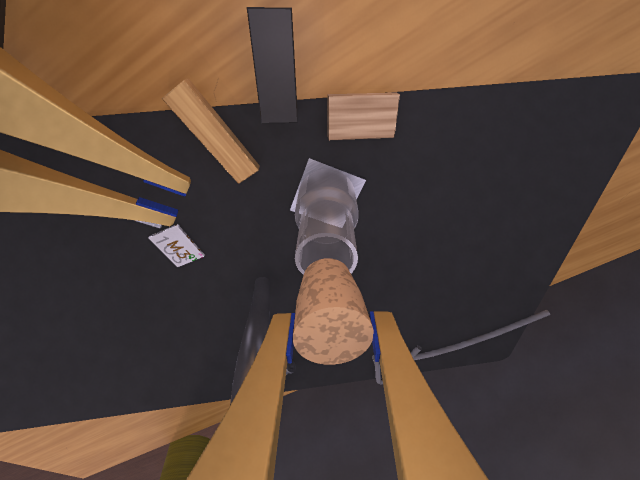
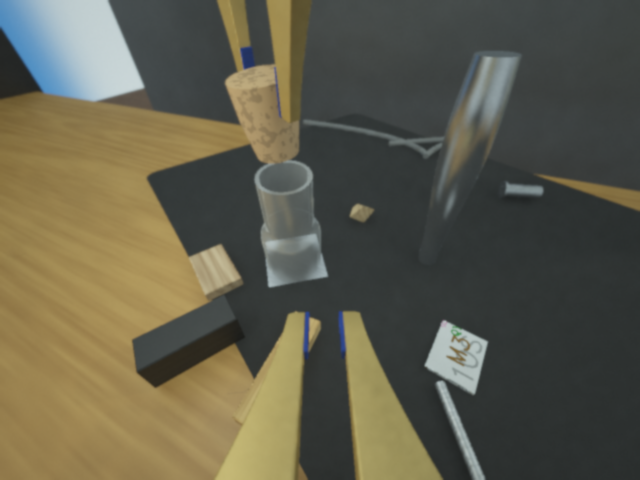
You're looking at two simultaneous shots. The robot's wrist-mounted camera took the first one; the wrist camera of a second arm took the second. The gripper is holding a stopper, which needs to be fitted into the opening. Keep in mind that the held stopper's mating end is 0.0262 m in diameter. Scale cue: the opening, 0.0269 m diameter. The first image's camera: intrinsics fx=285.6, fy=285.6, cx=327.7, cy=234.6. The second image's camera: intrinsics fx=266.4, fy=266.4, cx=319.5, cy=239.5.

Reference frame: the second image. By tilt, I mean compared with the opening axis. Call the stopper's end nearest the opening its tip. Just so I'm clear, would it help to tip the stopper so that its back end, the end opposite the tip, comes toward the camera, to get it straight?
Yes

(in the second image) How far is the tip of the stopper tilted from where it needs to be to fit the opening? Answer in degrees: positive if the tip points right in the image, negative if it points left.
+6°

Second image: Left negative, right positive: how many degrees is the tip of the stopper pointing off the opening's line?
6°

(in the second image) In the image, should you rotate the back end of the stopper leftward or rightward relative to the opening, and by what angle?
Rightward, 6°

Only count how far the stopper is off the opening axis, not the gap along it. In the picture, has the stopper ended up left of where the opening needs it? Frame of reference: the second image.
Yes
